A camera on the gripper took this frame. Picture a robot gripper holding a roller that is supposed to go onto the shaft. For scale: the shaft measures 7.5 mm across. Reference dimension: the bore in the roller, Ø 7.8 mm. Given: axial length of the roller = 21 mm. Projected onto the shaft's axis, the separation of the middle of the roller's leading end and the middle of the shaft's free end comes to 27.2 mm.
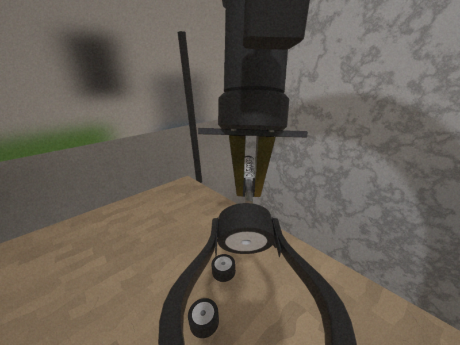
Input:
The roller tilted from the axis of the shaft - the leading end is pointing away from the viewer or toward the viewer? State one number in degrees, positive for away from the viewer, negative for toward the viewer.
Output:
-13

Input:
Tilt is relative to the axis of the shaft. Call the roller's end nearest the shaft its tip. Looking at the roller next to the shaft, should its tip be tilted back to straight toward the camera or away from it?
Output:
Its tip should be tilted back away from the camera.

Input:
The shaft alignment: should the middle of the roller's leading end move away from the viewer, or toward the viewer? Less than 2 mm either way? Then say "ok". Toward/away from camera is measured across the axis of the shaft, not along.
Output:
Away

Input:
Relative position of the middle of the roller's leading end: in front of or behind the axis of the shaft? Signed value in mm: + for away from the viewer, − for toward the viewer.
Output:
-8.3

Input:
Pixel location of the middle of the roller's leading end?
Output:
[244, 217]

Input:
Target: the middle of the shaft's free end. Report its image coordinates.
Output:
[249, 203]

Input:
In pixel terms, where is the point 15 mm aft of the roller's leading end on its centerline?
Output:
[245, 235]

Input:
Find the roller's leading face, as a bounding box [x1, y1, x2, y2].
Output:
[218, 202, 270, 230]

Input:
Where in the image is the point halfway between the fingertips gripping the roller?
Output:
[244, 220]

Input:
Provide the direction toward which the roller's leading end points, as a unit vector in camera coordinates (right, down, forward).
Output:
[0.00, -0.71, 0.70]

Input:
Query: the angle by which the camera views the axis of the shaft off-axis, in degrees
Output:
41

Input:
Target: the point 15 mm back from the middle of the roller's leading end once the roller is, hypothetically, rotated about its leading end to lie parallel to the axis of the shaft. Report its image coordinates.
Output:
[244, 232]

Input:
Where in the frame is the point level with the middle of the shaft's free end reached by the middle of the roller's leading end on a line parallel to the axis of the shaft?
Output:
[244, 196]

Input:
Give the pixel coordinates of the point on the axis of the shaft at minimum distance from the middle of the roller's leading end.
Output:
[249, 225]

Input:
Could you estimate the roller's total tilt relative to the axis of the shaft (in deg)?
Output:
14

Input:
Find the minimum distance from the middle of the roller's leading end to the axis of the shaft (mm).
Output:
9.1
